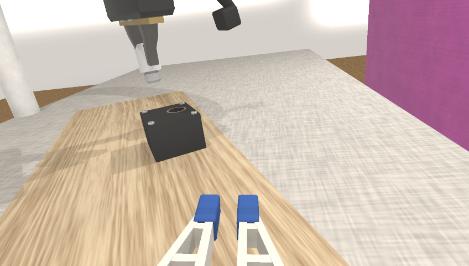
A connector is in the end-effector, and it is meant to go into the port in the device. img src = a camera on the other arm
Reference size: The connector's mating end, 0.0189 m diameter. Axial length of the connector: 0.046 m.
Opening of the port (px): [176, 109]
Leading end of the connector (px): [154, 82]
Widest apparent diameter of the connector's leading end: 11 px
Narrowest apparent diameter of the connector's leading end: 1 px
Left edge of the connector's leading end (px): [148, 83]
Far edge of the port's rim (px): [175, 107]
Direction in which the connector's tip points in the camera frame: [0.16, 0.94, 0.30]
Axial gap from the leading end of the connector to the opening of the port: 32.3 mm
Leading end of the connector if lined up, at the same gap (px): [170, 83]
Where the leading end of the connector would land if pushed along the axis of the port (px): [160, 107]
